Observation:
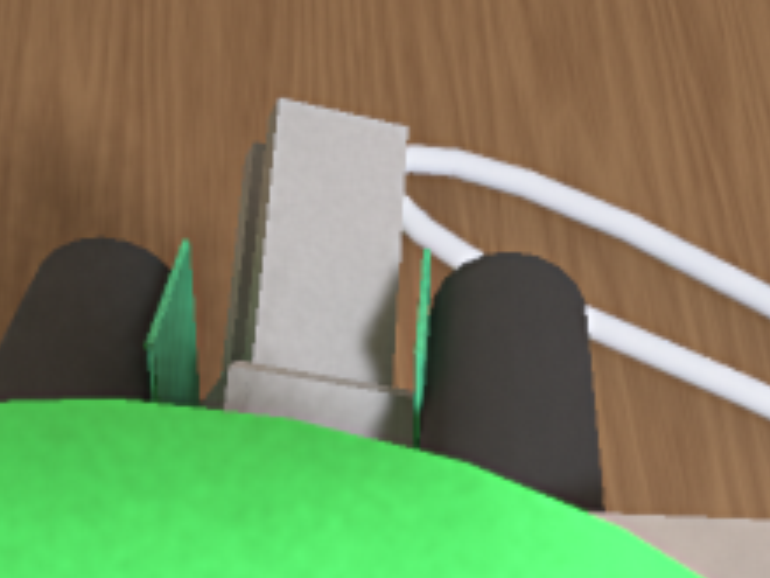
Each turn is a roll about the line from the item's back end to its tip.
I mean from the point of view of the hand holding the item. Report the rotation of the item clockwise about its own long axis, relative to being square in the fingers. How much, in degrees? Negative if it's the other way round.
+21
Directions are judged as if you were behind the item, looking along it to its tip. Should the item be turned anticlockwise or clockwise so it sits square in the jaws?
anticlockwise
